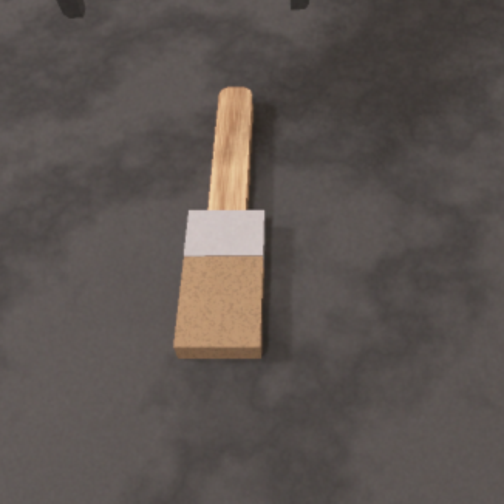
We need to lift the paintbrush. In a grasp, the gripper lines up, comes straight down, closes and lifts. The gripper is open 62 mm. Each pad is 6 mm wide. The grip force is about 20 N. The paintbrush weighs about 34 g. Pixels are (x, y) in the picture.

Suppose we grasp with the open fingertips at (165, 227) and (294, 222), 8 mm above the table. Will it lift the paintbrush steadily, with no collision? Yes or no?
Yes
